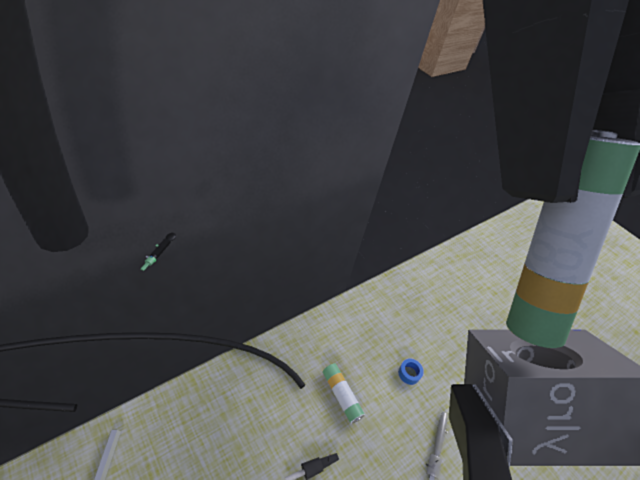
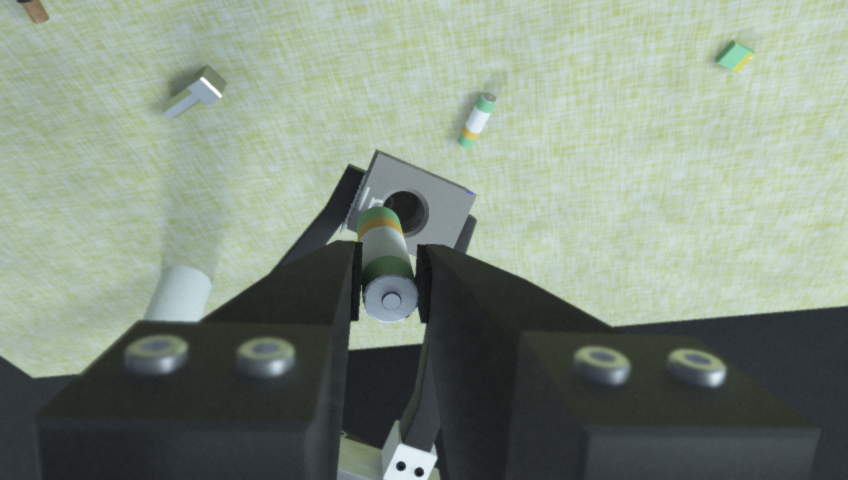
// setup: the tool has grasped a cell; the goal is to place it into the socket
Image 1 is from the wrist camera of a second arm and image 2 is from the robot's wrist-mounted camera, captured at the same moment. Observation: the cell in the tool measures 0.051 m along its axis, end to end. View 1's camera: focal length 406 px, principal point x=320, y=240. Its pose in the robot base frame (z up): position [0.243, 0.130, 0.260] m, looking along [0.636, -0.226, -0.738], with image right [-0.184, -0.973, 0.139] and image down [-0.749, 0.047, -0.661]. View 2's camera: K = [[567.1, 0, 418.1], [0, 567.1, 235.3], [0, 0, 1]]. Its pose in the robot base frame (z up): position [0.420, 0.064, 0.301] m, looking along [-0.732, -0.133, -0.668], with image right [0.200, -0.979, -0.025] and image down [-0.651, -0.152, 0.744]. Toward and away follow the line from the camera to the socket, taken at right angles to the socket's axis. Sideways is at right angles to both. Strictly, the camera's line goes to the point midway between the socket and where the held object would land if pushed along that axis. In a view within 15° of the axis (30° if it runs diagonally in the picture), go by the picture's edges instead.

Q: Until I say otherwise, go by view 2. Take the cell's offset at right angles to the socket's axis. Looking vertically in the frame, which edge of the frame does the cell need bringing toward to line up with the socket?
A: The top edge
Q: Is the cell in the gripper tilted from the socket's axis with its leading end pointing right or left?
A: left
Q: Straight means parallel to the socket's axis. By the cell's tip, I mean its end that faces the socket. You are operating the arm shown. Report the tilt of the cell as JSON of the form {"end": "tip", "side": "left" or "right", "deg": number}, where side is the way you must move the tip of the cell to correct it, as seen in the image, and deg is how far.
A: {"end": "tip", "side": "right", "deg": 1.7}
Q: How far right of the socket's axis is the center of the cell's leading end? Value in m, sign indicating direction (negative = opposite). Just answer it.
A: -0.0090
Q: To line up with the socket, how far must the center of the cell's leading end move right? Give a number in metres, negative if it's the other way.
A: 0.0090
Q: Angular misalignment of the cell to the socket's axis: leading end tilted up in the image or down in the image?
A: up
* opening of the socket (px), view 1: x=545, y=352
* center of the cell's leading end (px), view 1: x=534, y=332
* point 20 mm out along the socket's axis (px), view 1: x=553, y=284
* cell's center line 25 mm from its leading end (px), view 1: x=565, y=243
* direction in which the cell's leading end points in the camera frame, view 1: [-0.10, 0.93, 0.36]
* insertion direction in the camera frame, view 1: [0.00, 0.98, 0.20]
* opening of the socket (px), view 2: x=403, y=212
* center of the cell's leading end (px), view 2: x=378, y=226
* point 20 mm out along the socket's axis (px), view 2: x=408, y=223
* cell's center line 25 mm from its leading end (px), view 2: x=383, y=257
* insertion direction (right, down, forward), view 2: [-0.10, -0.20, 0.97]
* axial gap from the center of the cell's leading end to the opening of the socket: 0.0090 m
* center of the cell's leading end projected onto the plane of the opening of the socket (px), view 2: x=377, y=221
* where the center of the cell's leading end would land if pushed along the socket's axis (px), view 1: x=531, y=363
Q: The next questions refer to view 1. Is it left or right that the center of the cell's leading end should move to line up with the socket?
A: right
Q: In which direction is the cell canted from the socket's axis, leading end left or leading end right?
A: left
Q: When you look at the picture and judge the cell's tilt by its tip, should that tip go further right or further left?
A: The tip should go further right.
